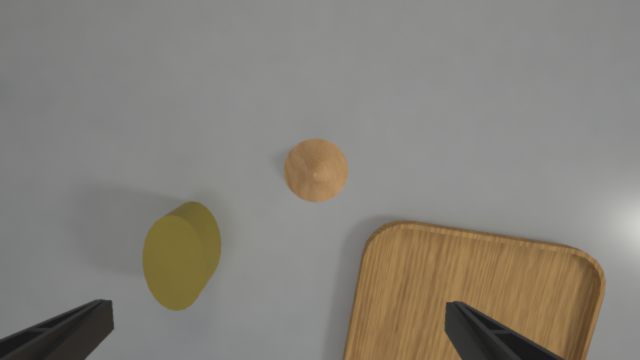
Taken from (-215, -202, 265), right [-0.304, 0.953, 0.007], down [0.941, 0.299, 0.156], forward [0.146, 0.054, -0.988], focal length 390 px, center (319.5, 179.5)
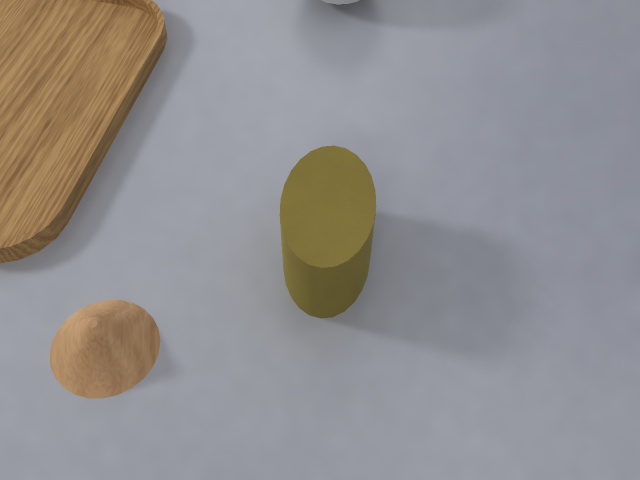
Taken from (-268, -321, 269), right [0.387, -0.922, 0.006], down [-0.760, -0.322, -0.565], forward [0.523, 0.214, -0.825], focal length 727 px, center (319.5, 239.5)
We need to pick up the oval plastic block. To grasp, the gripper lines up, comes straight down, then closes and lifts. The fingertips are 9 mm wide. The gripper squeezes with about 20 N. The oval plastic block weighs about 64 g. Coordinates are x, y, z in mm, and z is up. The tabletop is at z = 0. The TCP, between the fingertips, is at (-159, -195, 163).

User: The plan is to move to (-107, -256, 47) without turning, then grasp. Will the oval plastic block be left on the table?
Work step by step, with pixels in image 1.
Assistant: Open fingertips: (93, 267) and (252, 268)
Their height above the table: 47 mm
Way in: clear.
Between the pads: nothing. They close 8 mm short of it.
Answer: Yes.

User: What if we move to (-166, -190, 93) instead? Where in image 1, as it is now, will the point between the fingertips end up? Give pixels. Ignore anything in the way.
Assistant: (309, 229)
